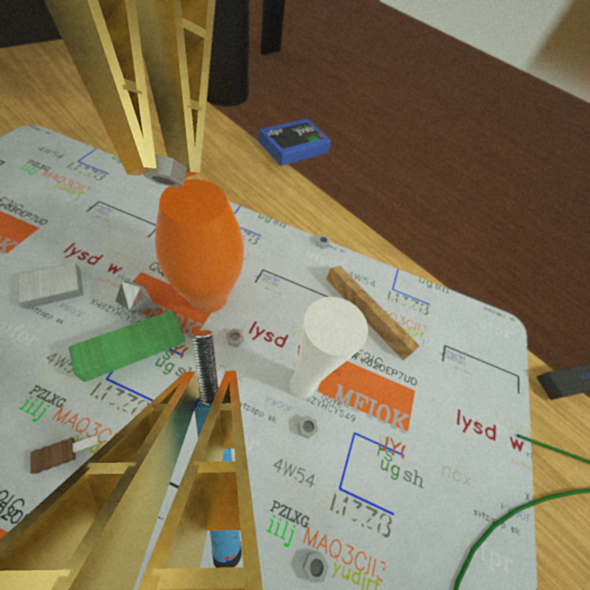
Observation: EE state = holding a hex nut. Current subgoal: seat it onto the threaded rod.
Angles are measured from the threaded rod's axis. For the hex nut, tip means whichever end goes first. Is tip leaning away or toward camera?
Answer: toward

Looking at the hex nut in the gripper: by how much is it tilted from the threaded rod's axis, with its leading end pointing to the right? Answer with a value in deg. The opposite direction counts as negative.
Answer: -16

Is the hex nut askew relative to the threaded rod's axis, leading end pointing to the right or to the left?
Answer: Left

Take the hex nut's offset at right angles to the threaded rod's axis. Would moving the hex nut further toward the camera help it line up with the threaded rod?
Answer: Yes

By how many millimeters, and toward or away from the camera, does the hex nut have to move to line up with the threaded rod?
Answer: 14 mm toward the camera.

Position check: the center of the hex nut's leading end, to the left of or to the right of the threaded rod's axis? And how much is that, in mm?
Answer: 7 mm left

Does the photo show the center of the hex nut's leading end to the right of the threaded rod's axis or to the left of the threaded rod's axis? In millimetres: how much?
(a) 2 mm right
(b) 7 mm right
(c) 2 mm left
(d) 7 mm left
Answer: d

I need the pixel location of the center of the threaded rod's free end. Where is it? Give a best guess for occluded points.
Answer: (202, 333)

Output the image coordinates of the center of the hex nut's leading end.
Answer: (163, 180)

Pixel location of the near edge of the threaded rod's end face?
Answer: (203, 336)

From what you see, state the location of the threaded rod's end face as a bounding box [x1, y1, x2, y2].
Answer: [192, 329, 212, 336]

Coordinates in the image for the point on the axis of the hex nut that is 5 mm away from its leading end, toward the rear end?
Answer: (165, 167)

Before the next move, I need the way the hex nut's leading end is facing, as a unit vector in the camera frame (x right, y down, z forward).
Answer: [-0.17, 0.99, -0.01]

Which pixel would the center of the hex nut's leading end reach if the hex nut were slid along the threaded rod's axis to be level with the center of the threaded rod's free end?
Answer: (182, 325)

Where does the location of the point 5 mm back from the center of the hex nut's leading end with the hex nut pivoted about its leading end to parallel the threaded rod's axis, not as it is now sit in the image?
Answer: (161, 166)
